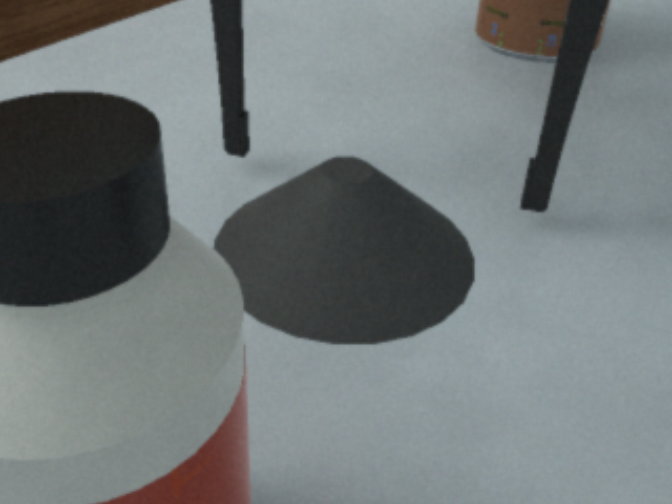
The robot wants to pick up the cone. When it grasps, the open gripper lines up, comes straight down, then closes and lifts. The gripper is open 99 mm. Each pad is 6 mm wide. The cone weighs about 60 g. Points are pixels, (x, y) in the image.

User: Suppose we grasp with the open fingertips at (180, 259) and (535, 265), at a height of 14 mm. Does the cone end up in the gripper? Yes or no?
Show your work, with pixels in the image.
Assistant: Way in: clear.
The fingers overlap it by 3 mm from their tips.
They meet a corner or a slope.
That's too steep for friction to hold.
Answer: No
